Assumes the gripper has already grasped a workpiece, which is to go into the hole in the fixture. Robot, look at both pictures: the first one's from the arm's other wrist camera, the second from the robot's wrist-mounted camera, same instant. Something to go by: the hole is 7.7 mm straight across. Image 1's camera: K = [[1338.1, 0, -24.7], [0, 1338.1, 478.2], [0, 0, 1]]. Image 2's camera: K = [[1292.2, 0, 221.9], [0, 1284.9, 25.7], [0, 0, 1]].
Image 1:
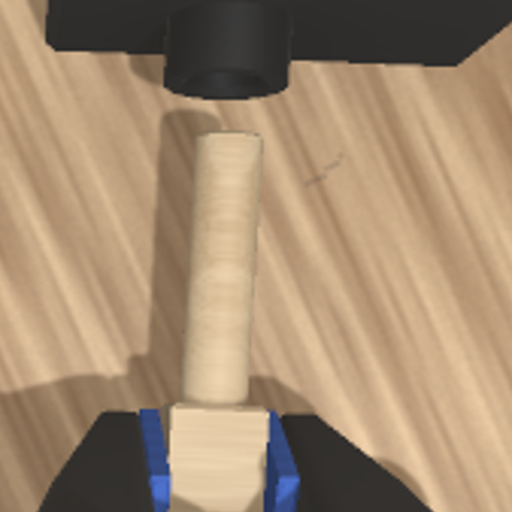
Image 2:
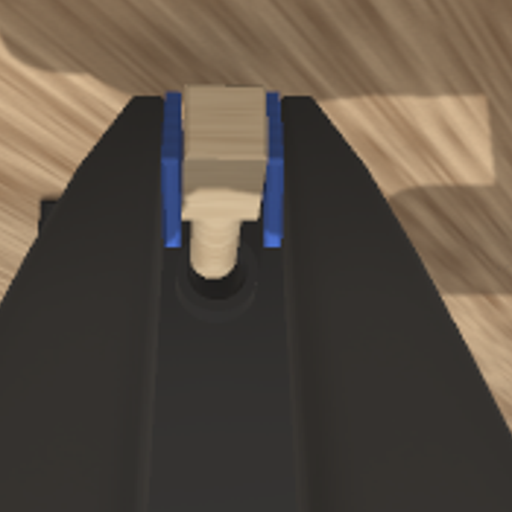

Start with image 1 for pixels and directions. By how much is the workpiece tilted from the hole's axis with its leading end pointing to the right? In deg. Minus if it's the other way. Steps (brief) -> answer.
Leading end at [229, 136]
30 mm back along its center line: [211, 425]
If it were straight, that would be at [214, 425]
The difference has a component of 2.3 px to the left
At about 9.7 px/mm, that's 2.3 / 9.7 = 0.2 mm
Its rear end leans asin(0.2 / 30) = 0° that way
Answer: 0

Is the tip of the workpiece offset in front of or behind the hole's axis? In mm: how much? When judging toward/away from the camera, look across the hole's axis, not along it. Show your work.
Image 1: leading end at [229, 136], hole at [225, 85]
Image 2: leading end at [213, 257], hole at [217, 270]
Let g be the gap along the axis, d the offset away from image 1's camera, and s the offset to the right in image 1
s ≈ 0.7 mm
In image 1 it looks 5.1 mm out along the axis: 0.97 g + 0.25 d = 5.1
In image 2 it looks 2.0 mm out along the axis: 0.31 g + 0.92 d - 0.23 s = 2.0
Solving: g = 5.1 mm, d = 0.6 mm
Answer: Behind, 0.6 mm

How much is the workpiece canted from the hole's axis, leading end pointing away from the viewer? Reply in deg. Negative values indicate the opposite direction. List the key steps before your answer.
If it were straight, the workpiece would be seen about 78° from end-on
It's seen about 79° from end-on
Its rear end leans 79 - 78 = 1° away from the viewer, so its leading end points toward the viewer
Answer: -1
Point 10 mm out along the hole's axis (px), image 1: [220, 182]
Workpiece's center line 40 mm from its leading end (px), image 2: [223, 148]
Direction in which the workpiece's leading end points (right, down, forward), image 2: [-0.04, 0.49, 0.87]
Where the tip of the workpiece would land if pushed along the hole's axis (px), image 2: [212, 267]
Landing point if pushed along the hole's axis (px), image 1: [232, 86]

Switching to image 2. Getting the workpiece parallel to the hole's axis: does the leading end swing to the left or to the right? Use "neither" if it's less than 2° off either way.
neither
